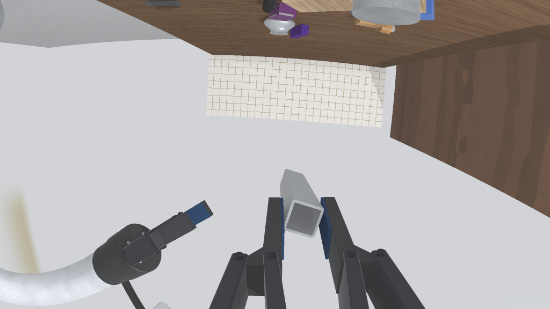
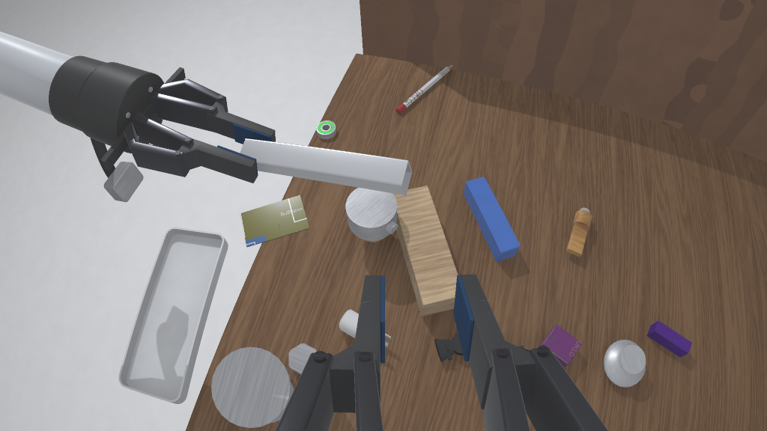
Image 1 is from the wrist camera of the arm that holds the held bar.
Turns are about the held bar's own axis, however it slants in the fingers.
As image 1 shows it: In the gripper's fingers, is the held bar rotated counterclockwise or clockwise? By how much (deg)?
18° clockwise
